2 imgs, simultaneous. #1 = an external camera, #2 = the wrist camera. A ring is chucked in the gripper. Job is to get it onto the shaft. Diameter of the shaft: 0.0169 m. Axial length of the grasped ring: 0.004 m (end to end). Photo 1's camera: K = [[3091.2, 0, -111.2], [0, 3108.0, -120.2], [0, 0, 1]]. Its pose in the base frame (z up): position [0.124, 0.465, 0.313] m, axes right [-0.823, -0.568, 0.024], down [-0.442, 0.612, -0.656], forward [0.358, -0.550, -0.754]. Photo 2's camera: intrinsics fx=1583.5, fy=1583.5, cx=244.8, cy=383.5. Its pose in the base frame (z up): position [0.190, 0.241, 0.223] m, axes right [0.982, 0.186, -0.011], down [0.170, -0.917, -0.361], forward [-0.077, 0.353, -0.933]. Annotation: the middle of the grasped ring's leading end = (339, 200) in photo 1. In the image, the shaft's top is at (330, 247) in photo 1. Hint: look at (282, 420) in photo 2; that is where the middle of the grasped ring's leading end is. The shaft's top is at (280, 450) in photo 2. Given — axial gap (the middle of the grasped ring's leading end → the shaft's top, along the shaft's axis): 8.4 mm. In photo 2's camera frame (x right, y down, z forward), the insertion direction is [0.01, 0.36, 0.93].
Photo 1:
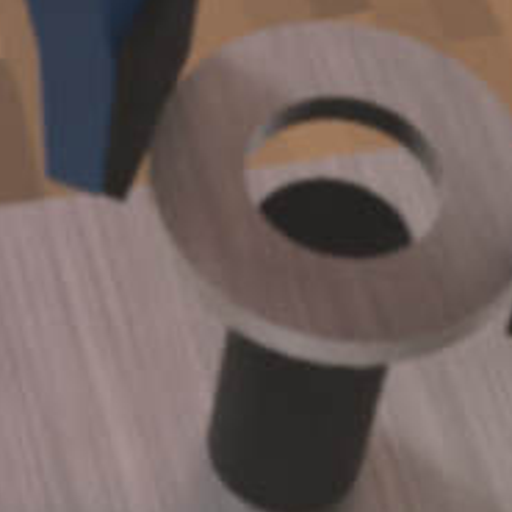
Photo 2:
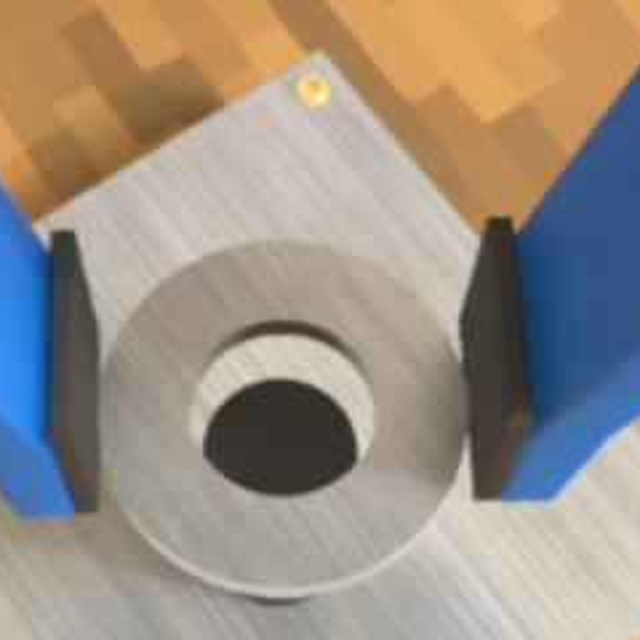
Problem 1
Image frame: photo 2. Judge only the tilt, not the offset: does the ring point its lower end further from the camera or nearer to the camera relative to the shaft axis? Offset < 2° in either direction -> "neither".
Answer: neither
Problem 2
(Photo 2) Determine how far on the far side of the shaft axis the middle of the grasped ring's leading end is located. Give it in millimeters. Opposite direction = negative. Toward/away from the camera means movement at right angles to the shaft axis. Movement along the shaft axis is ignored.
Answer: 0
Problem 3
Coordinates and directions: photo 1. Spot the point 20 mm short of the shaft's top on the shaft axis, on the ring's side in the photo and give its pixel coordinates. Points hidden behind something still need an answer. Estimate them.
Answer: (358, 125)
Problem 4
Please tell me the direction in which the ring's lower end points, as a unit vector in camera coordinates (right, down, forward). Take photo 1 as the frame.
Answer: [-0.02, 0.66, 0.75]
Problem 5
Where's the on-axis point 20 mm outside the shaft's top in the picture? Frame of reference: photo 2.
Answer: (282, 383)
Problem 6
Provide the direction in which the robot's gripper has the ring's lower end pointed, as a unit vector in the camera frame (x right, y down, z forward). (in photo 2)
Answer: [0.01, 0.36, 0.93]
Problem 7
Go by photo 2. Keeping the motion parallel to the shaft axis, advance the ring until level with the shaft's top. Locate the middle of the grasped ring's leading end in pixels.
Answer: (281, 446)
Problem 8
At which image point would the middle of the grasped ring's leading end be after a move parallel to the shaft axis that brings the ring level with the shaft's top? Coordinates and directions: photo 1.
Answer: (327, 250)
